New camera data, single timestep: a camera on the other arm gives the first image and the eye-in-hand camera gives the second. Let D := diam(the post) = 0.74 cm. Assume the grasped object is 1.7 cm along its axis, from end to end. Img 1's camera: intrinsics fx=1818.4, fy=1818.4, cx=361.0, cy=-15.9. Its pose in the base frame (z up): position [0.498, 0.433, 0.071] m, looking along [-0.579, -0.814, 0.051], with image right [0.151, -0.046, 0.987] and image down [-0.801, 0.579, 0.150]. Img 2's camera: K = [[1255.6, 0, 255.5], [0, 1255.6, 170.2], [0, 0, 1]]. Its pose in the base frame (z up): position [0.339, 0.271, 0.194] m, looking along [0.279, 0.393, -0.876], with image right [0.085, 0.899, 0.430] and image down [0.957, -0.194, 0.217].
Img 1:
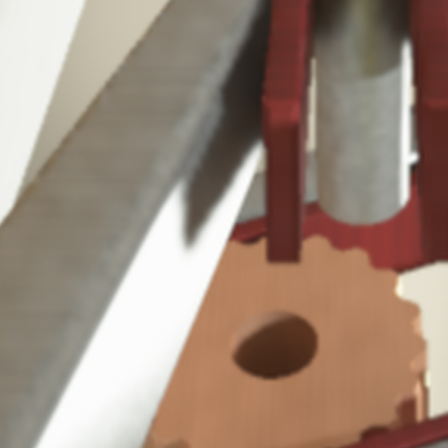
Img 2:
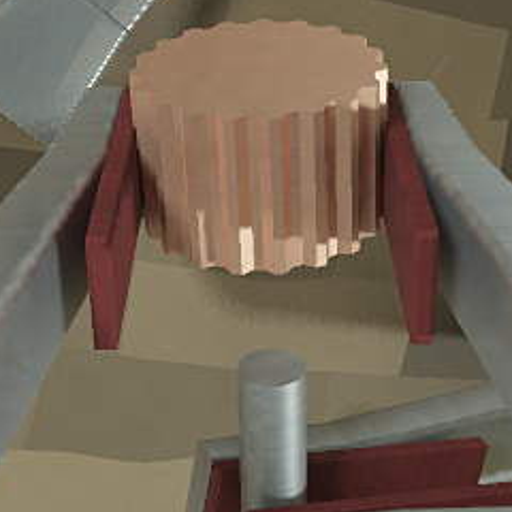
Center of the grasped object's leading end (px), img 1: (274, 344)
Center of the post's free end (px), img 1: (361, 193)
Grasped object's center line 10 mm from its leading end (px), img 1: (282, 418)
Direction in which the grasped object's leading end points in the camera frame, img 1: [-0.05, -0.79, -0.61]
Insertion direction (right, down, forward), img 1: [0.00, -0.81, -0.58]
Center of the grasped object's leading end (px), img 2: (263, 209)
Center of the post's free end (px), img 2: (271, 367)
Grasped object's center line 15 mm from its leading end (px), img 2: (258, 83)
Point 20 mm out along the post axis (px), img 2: (268, 200)
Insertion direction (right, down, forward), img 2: [0.02, 0.91, 0.41]
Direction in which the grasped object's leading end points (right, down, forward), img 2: [0.04, 0.89, 0.46]
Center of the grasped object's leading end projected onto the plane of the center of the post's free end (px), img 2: (265, 328)
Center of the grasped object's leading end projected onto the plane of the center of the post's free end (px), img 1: (269, 215)

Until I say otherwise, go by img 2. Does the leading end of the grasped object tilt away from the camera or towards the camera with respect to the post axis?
Away

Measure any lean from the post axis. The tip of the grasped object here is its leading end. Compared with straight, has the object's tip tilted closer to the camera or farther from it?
Farther from the camera.

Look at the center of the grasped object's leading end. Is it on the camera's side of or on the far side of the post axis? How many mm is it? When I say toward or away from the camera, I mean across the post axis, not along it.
Far side, 8.0 mm

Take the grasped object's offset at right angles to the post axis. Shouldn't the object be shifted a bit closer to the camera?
Yes

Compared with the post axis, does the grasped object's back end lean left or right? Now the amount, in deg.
Left, 1 degree

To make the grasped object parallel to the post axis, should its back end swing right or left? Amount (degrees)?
Right, 1 degree

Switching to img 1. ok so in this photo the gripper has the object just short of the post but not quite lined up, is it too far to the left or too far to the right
too far to the left

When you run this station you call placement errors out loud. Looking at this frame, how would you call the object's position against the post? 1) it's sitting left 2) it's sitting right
1

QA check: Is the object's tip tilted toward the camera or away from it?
The tip is tilted 2° toward the camera.

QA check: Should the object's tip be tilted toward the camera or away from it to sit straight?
The tip should be tilted 2° away from the camera.
